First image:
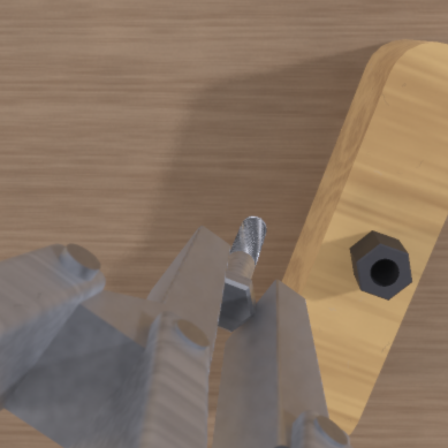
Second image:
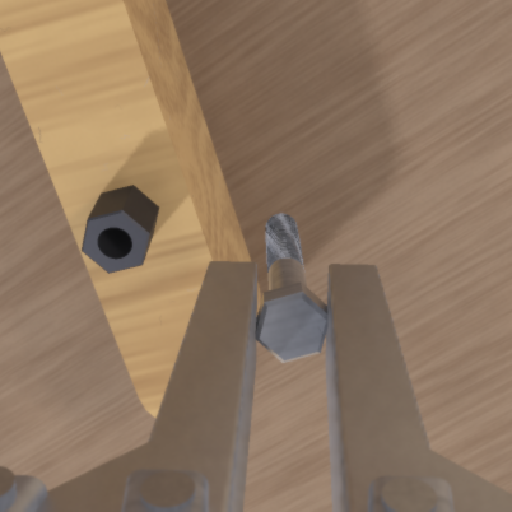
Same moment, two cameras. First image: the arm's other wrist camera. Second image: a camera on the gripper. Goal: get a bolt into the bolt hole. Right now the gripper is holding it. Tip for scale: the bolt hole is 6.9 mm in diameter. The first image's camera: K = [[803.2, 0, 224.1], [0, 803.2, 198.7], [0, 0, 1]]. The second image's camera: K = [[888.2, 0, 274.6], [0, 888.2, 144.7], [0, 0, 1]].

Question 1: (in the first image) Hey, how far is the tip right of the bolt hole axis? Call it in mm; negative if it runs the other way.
-25.5

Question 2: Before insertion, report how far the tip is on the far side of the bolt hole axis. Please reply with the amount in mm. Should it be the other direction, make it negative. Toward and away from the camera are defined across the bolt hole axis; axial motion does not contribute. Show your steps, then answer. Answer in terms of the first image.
The first image: tip at (253, 228), bolt hole at (384, 272)
The second image: tip at (281, 228), bolt hole at (114, 243)
Let g be the gap along the axis, d the offset away from the first image's camera, and s the offset to the right in the first image
s ≈ -25.5 mm
In the first image it looks -22.0 mm out along the axis: 0.34 g + 0.92 d + 0.18 s = -22.0
In the second image it looks -13.9 mm out along the axis: 0.49 g - 0.18 d + 0.86 s = -13.9
Solving: g = 8.3 mm, d = -22.0 mm
Final answer: -22.0

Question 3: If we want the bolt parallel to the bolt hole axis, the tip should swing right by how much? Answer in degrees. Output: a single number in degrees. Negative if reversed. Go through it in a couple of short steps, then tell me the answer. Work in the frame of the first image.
Tip at (253, 228)
30 mm back along its center line: (235, 277)
If it were straight, that would be at (254, 267)
The difference has a component of 21.5 px left
At about 5.29 px/mm, that's 21.5 / 5.29 = 4.1 mm
Its rear end leans asin(4.1 / 30) = 8° that way, so its tip points right
Final answer: -8

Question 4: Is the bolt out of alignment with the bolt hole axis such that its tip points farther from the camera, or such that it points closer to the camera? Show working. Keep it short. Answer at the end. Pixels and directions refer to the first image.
Tip at (253, 228)
30 mm back along its center line: (235, 277)
If it were straight, that would be at (254, 267)
The difference has a component of 4.3 px farther from the camera
At about 5.12 px/mm, that's 4.3 / 5.12 = 0.8 mm
Its rear end leans asin(0.8 / 30) = 2° that way, so its tip points closer to the camera
Final answer: closer

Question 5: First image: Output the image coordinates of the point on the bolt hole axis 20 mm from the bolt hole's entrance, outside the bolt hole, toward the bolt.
(400, 301)

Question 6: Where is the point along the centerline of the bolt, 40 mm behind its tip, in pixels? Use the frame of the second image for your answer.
(291, 319)

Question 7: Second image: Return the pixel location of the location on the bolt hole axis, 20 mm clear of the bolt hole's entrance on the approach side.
(92, 295)

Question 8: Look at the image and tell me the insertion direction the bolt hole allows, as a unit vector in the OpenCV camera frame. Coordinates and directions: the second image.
[0.03, -0.35, 0.94]

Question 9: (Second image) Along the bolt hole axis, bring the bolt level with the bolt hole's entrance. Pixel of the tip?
(282, 209)

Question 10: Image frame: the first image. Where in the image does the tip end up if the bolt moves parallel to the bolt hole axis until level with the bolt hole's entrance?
(253, 219)

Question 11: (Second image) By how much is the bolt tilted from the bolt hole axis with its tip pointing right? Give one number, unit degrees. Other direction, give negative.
-1

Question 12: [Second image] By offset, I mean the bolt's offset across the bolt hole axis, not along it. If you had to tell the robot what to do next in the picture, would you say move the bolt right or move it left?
I'd say move it left.
